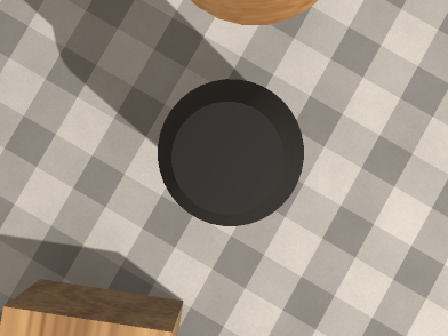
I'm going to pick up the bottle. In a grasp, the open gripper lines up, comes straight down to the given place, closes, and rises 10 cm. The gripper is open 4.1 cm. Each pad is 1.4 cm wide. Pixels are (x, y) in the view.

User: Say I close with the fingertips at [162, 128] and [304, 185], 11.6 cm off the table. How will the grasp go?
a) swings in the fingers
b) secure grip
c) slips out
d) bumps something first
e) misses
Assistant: b
